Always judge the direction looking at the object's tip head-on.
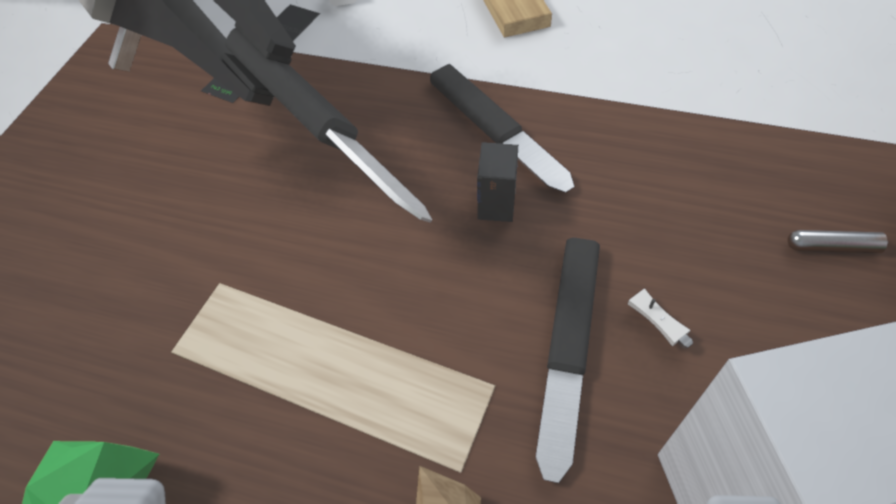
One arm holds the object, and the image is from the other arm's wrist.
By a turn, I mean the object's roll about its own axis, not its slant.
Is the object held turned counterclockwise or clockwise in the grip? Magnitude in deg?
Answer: 11° clockwise
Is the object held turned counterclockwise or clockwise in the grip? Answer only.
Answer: clockwise
